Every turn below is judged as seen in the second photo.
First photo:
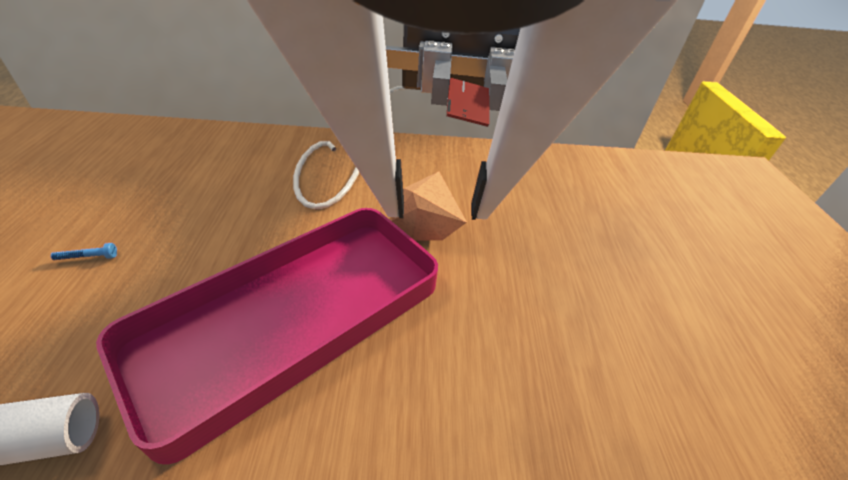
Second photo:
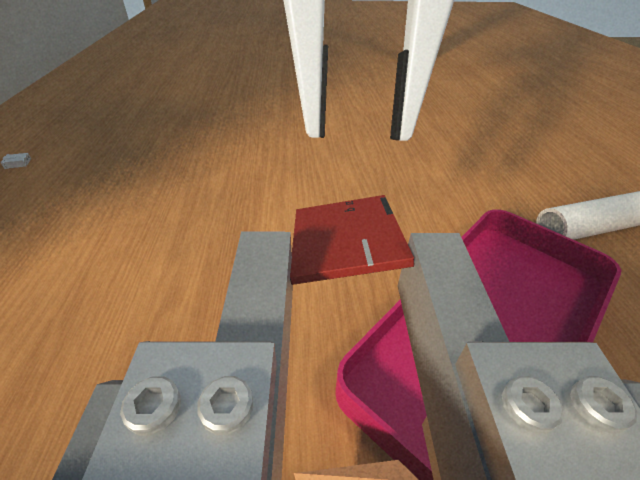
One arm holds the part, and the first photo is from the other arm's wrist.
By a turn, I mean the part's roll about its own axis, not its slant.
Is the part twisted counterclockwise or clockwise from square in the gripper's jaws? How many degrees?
11 degrees counterclockwise
